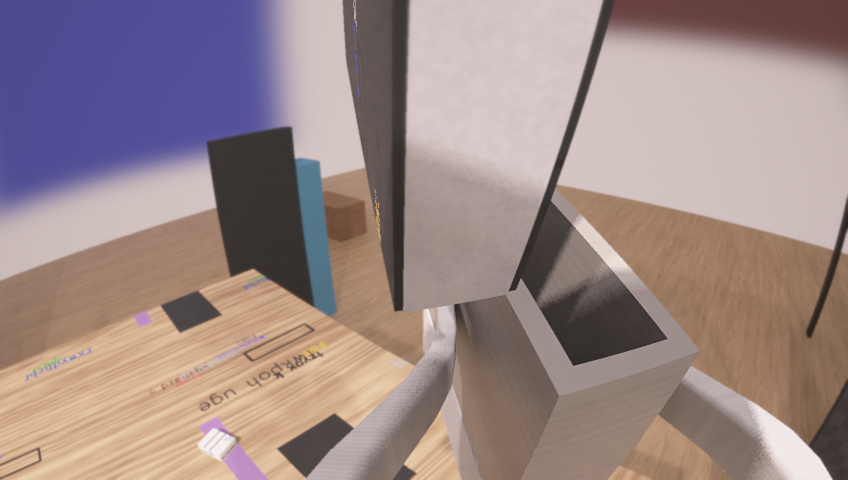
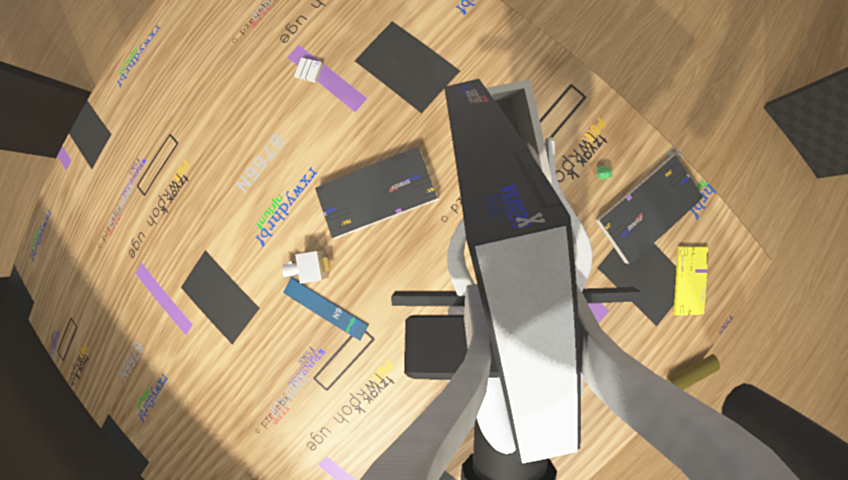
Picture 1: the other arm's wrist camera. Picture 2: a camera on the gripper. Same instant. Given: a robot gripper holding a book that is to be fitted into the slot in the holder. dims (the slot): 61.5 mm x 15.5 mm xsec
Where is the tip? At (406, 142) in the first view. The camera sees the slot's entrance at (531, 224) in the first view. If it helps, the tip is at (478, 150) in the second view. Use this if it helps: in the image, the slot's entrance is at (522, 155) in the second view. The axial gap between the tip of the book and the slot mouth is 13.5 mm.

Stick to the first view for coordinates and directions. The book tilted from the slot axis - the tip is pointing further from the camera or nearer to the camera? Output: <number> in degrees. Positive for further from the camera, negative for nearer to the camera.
16.5
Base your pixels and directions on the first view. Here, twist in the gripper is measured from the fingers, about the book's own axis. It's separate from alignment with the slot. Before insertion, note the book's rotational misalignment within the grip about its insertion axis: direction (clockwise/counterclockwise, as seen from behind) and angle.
Counterclockwise, 14.8°
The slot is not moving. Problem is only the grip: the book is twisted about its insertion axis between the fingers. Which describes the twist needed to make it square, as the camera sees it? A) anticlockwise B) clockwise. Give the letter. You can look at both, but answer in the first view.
B
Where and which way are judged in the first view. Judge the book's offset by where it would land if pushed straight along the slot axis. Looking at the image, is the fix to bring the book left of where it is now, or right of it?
The fix is to bring it right.
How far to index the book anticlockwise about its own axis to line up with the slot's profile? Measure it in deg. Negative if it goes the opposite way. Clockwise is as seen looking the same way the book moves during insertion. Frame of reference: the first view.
-1.1
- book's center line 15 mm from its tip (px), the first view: (408, 60)
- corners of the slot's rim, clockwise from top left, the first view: (445, 158), (507, 154), (668, 338), (573, 366)
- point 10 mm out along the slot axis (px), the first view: (539, 172)
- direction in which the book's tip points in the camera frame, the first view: [-0.04, 0.63, 0.77]
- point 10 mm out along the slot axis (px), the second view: (526, 156)
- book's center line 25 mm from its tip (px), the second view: (484, 170)
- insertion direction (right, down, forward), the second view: [0.07, -0.23, 0.97]
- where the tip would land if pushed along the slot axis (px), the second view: (476, 149)
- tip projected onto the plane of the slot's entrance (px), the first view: (406, 214)
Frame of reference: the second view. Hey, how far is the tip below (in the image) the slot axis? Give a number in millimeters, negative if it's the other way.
-2.2
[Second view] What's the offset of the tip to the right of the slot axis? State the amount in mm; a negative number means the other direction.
-22.0
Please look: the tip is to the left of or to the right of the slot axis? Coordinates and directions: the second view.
left
